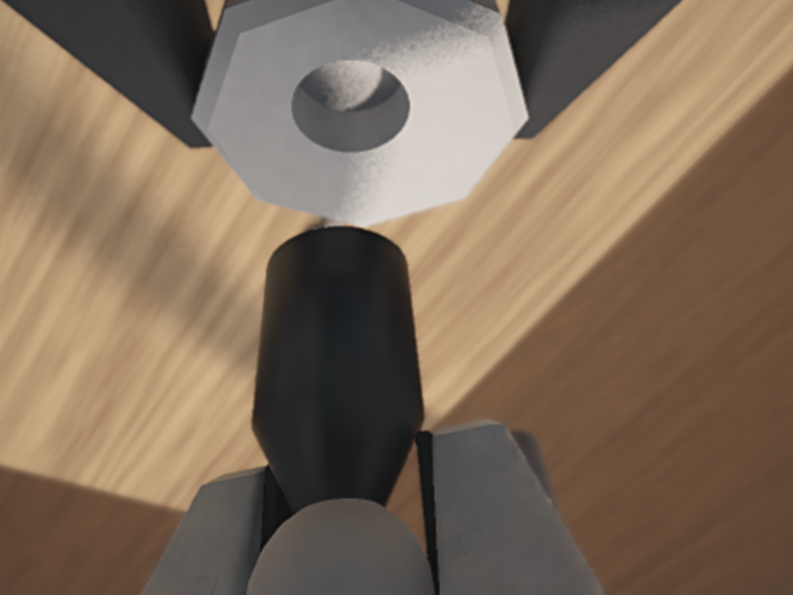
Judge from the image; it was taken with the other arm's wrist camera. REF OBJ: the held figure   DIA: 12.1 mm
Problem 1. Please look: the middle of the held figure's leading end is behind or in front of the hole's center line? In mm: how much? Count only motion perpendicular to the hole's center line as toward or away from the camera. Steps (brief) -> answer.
Leading end at (338, 268), hole at (351, 109)
Gap along the axis ≈ 23.4 mm
Pushed straight in, it lands at (338, 98)
Its miss has a component of 11.0 px toward the viewer
Scale that way ≈ 6.91 px/mm
Offset = 11.0 / 6.91 = 1.6 mm
=> 1.6 mm in front
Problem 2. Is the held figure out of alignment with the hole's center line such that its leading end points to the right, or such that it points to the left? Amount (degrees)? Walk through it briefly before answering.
Leading end at (338, 268)
20 mm back along its center line: (340, 521)
If it were straight, that would be at (337, 525)
The difference has a component of 3.2 px to the right
At about 15.97 px/mm, that's 3.2 / 15.97 = 0.2 mm
Its rear end leans asin(0.2 / 20) = 1° that way, so its leading end points to the left
=> 1 deg left
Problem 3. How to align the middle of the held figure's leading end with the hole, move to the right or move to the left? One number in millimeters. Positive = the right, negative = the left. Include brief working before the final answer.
Leading end at (338, 268), hole at (351, 109)
Gap along the axis ≈ 23.4 mm
Pushed straight in, it lands at (338, 98)
Its miss has a component of 12.6 px to the left
Scale that way ≈ 8.85 px/mm
Offset = 12.6 / 8.85 = 1.4 mm
=> 1.4
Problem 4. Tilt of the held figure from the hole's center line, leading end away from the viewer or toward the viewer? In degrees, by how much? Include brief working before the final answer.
Leading end at (338, 268)
20 mm back along its center line: (340, 521)
If it were straight, that would be at (337, 525)
The difference has a component of 4.0 px toward the viewer
At about 4.67 px/mm, that's 4.0 / 4.67 = 0.9 mm
Its rear end leans asin(0.9 / 20) = 3° that way, so its leading end points away from the viewer
=> 3 deg away
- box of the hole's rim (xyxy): [291, 60, 410, 152]
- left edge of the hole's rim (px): (291, 109)
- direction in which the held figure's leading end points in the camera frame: [-0.09, -0.69, 0.72]
